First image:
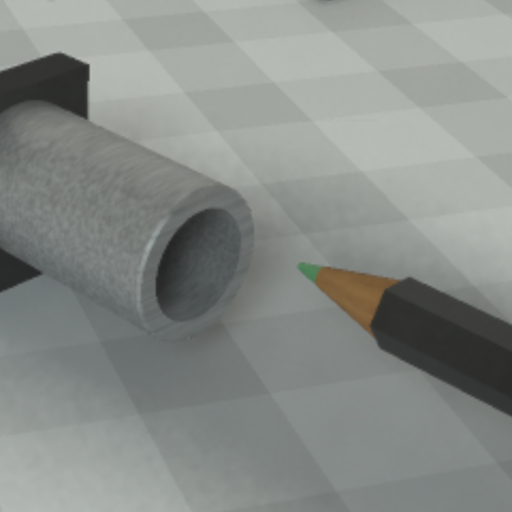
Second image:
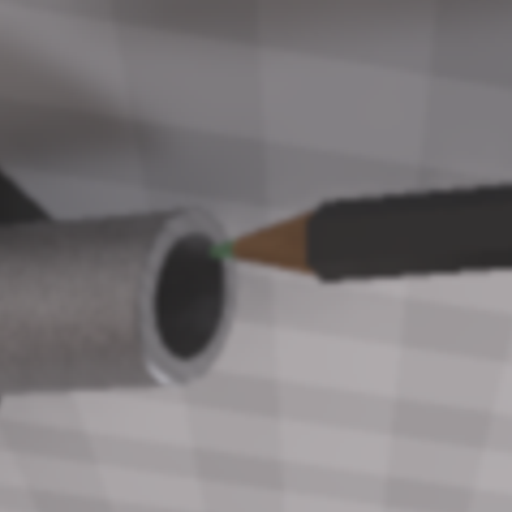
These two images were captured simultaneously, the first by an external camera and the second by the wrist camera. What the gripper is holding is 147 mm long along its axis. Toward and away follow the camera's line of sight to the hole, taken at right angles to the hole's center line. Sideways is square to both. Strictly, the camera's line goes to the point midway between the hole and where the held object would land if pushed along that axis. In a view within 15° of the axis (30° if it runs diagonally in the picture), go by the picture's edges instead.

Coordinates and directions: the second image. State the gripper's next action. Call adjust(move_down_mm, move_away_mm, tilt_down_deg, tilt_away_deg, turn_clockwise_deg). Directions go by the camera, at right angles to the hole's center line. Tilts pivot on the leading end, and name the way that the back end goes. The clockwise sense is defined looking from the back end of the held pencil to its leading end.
adjust(5.0, 8.3, 0, 0, 0)
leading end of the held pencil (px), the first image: [299, 265]
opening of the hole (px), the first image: [199, 265]
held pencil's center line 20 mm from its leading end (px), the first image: [427, 328]
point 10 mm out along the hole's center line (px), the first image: [257, 295]
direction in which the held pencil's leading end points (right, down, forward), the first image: [-0.67, -0.27, 0.69]
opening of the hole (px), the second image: [191, 294]
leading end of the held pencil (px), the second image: [212, 250]
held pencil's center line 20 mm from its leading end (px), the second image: [360, 238]
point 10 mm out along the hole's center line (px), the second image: [260, 289]
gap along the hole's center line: 8.4 mm
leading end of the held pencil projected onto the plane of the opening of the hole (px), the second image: [152, 255]
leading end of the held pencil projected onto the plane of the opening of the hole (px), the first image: [251, 241]
